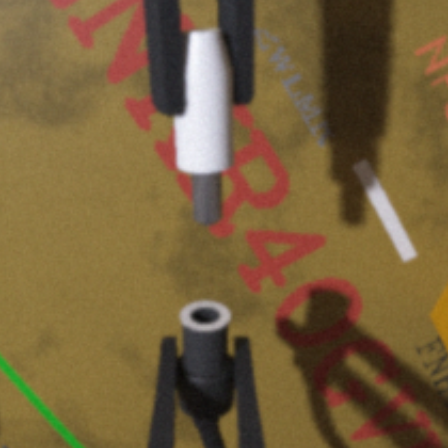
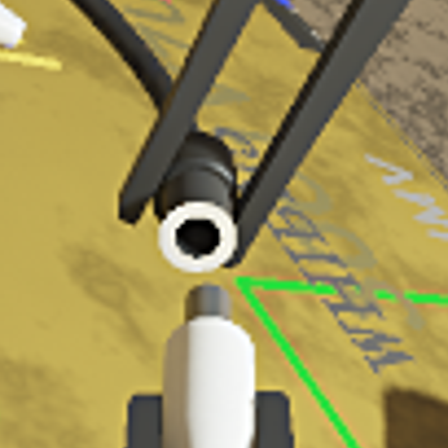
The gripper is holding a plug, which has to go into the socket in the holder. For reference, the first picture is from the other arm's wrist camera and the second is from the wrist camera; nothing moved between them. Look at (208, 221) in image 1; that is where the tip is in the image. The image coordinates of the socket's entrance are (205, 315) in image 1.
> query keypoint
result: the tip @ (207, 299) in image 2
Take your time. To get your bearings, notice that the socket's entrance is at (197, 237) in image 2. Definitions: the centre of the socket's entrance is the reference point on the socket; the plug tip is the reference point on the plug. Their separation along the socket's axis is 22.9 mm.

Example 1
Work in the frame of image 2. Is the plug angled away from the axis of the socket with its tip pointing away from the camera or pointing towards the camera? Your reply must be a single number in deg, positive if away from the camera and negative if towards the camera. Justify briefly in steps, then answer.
If it were straight, the plug would be seen about 28° from end-on
It's seen about 34° from end-on
Its tail end leans 34 - 28 = 6° away from the camera, so its tip points towards the camera
Answer: -6
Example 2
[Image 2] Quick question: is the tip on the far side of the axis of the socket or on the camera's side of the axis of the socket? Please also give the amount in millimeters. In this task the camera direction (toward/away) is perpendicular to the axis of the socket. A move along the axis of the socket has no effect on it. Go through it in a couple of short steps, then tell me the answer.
Image 2: tip at (207, 299), socket at (197, 237)
Image 1: tip at (208, 221), socket at (205, 315)
Let g be the gap along the axis, d the offset away from image 2's camera, and s the offset to the right in image 2
s ≈ 0.7 mm
In image 2 it looks 7.4 mm out along the axis: 0.43 g + 0.9 d = 7.4
In image 1 it looks 17.1 mm out along the axis: 0.81 g + 0.5 d - 0.3 s = 17.1
Solving: g = 23.1 mm, d = -2.8 mm
Answer: camera's side, 2.8 mm
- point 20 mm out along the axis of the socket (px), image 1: (204, 228)
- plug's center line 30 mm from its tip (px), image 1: (201, 57)
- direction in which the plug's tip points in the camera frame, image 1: [0.04, 0.88, 0.48]
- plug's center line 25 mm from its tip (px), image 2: (209, 433)
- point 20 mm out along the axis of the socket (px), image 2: (201, 307)
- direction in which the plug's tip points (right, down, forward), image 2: [0.01, -0.57, 0.82]
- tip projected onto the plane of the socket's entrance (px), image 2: (202, 219)
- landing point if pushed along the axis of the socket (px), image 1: (208, 323)
